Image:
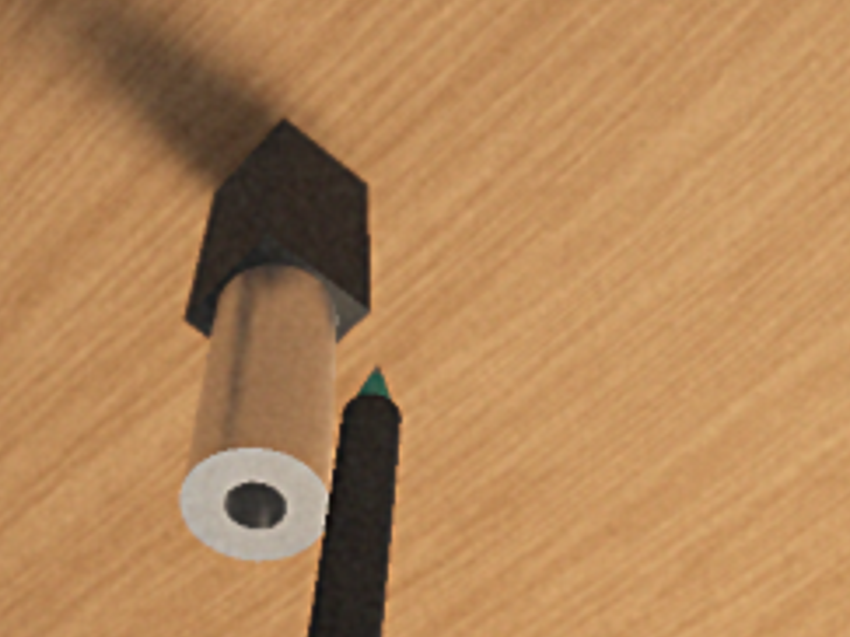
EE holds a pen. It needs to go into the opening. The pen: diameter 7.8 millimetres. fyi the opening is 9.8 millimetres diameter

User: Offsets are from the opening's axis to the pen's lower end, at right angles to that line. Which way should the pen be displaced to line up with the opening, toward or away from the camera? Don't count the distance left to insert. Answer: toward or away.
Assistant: away
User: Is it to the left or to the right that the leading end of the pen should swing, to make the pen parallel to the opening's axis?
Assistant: Left
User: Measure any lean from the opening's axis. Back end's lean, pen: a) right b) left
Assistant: b
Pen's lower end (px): (377, 367)
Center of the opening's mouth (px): (254, 506)
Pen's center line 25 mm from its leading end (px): (363, 483)
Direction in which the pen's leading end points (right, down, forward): [0.11, -0.38, 0.92]
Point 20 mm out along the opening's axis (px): (244, 594)
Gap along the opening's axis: 0.0074 m
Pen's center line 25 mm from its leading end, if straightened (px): (379, 482)
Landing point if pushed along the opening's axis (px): (376, 338)
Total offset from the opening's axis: 0.0370 m
